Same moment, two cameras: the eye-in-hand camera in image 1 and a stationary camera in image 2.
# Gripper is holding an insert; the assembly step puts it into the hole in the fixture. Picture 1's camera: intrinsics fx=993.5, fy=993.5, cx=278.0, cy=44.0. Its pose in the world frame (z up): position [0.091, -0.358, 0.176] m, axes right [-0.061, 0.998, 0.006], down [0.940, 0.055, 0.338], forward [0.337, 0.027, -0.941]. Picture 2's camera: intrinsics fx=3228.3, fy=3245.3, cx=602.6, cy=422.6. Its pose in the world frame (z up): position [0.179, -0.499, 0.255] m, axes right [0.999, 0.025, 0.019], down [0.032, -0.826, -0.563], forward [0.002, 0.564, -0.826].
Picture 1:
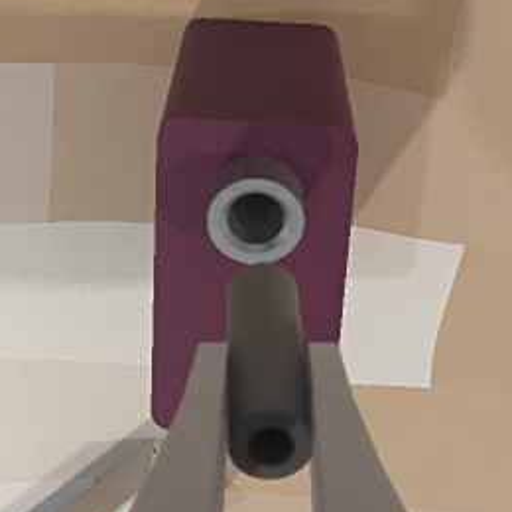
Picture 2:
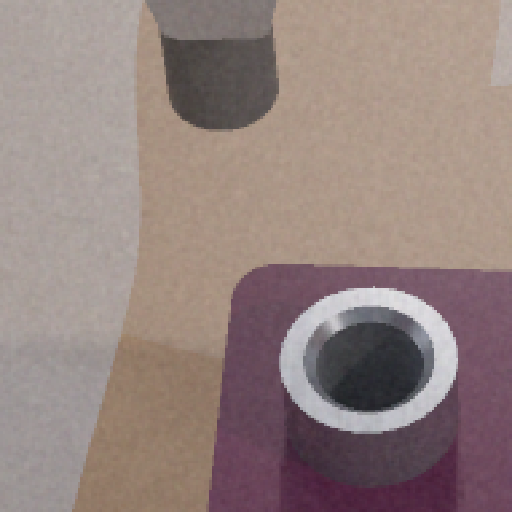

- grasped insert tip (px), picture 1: (262, 292)

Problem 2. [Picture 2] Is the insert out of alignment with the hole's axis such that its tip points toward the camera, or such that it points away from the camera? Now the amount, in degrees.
toward, 2.3°
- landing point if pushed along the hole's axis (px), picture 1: (264, 165)
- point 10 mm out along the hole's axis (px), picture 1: (254, 260)

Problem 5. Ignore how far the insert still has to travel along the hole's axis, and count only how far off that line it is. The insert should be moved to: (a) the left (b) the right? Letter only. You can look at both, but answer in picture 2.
b
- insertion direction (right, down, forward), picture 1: [-0.01, -0.34, 0.94]
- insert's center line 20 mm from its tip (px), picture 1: (269, 419)
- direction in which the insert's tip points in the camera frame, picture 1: [-0.05, -0.33, 0.94]
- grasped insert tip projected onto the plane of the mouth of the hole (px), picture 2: (254, 347)
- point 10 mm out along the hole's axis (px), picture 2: (363, 280)
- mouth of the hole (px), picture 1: (255, 222)

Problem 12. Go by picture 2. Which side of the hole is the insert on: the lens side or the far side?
the far side

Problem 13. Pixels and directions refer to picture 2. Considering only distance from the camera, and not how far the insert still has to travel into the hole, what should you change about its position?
Move it closer to the camera
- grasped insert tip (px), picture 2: (223, 89)
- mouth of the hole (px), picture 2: (369, 359)
